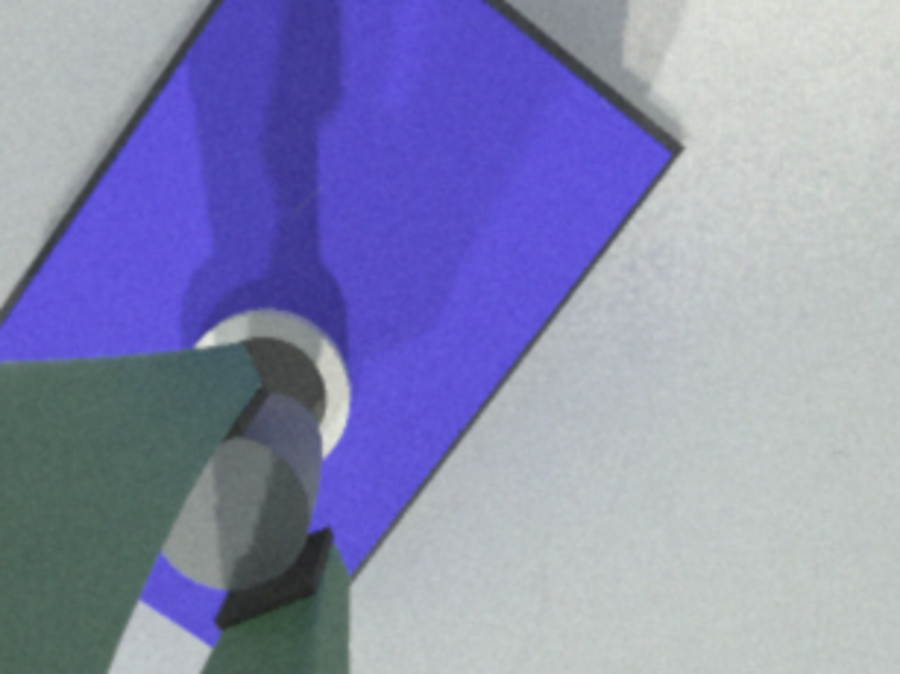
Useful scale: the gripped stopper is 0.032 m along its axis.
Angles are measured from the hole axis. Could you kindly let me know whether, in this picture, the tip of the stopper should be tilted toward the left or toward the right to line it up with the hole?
The tip should be tilted toward the left.
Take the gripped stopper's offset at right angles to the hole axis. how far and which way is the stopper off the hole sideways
1.2 mm right
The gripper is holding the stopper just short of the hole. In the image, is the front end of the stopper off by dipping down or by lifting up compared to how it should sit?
up
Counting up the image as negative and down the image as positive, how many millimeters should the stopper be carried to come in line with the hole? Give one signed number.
-5.5 mm
